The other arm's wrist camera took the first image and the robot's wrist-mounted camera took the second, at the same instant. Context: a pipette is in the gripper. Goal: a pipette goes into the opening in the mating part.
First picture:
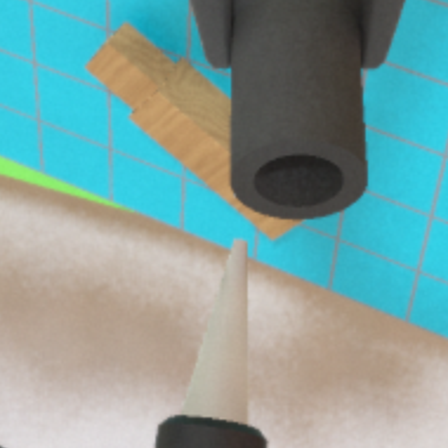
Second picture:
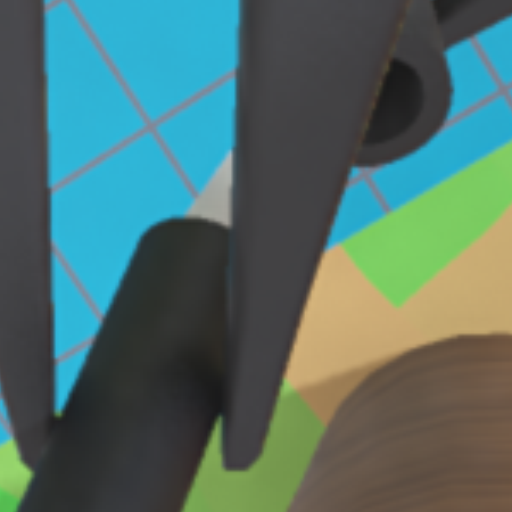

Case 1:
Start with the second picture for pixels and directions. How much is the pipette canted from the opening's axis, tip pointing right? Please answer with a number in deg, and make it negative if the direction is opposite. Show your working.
Tip at x=265, y=116
30 mm back along its center line: x=171, y=341
If it were straight, that would be at x=295, y=330
The difference has a component of 126.0 px left
At about 12.34 px/mm, that's 126.0 / 12.34 = 10.2 mm
Its tail end leans asin(10.2 / 30) = 20° that way, so its tip points right
=> 20
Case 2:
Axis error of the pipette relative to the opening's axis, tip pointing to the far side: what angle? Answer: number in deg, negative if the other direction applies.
-1
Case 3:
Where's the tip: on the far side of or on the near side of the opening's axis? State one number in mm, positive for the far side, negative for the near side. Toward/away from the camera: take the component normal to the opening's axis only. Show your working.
The second picture: tip at x=265, y=116, opening at x=371, y=100
The first picture: tip at x=240, y=241, opening at x=299, y=181
Let g be the gap along the axis, d the offset away from the second picture's camera, and s the offset to the right in the second picture
s ≈ -9.6 mm
In the second picture it looks -0.8 mm out along the axis: 0.58 g + 0.82 d + 0.04 s = -0.8
In the first picture it looks 6.5 mm out along the axis: 0.82 g + 0.27 d - 0.51 s = 6.5
Solving: g = 2.8 mm, d = -2.5 mm
=> -2.5
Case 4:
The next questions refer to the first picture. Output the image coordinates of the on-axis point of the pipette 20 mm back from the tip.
x=214, y=423
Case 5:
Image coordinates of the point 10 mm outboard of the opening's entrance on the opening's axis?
x=300, y=260
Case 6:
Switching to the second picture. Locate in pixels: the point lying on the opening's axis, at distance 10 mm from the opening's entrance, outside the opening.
x=384, y=165
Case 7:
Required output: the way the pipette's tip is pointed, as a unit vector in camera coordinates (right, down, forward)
[0.33, -0.73, 0.60]
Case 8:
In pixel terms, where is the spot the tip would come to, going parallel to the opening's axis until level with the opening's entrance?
x=263, y=99
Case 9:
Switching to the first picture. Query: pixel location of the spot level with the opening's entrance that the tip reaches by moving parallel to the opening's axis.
x=240, y=220
